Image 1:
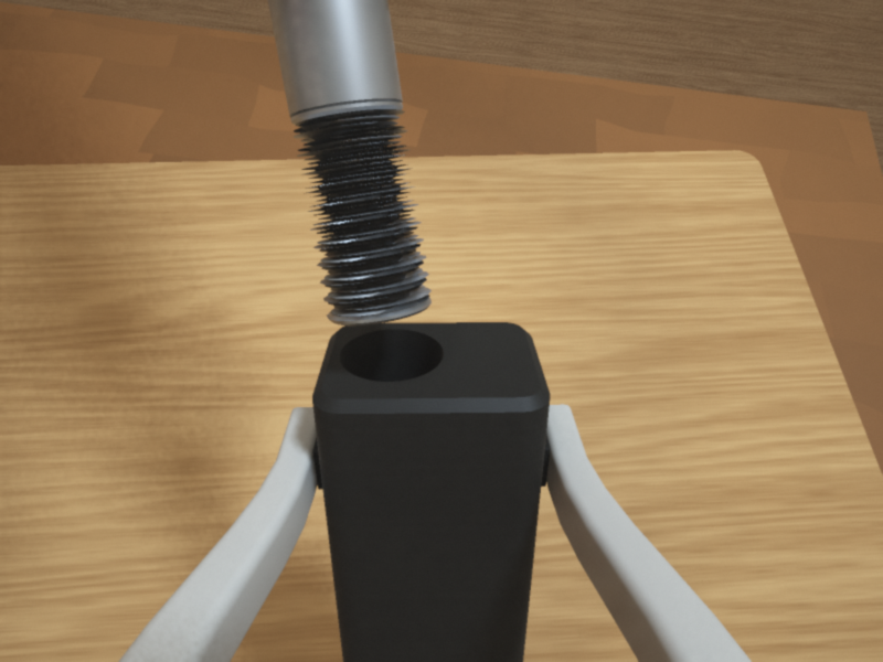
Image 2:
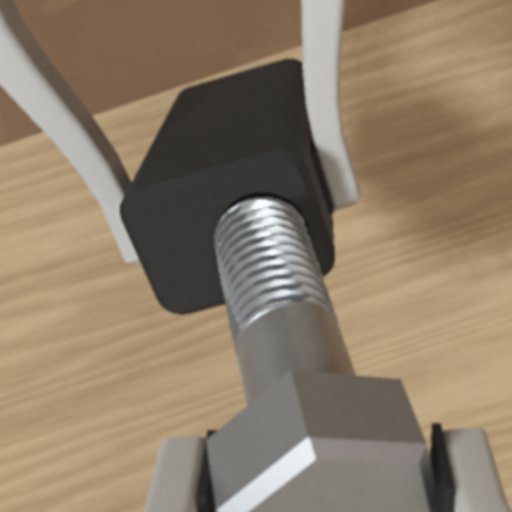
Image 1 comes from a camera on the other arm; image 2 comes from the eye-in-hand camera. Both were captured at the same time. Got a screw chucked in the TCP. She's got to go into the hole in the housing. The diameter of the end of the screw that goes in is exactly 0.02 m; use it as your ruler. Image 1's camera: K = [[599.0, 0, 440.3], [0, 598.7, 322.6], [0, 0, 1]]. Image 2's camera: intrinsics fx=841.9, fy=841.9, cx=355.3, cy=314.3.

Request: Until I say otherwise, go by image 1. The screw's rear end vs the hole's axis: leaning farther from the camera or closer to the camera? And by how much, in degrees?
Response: 14° farther
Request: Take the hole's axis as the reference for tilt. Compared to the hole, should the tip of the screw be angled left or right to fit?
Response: Left.
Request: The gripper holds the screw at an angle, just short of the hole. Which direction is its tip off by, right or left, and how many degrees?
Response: Right, 7 degrees
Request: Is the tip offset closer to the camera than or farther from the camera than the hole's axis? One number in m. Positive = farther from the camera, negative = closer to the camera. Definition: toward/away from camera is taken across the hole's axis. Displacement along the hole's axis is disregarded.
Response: -0.005
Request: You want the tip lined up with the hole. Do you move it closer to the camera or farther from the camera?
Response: Farther
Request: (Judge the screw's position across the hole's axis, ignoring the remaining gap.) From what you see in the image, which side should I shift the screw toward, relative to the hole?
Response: The right
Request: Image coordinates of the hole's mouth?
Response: (391, 353)
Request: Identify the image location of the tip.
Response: (380, 312)
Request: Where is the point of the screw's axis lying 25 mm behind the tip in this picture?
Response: (357, 174)
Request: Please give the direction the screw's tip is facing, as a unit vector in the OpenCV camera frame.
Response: [0.14, 0.96, 0.24]
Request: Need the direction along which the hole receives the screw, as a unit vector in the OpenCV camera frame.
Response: [0.00, 0.89, 0.46]
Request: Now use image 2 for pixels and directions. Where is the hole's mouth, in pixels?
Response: (264, 235)
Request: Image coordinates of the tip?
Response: (259, 234)
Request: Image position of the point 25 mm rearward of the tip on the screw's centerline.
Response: (279, 308)
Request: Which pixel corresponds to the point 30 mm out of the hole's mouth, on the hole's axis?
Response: (256, 297)
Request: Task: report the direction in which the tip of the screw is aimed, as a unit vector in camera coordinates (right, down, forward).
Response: [-0.24, -0.63, 0.74]
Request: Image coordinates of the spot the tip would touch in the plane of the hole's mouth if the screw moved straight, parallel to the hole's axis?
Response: (262, 213)
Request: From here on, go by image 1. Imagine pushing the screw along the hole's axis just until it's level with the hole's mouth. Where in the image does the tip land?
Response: (383, 367)
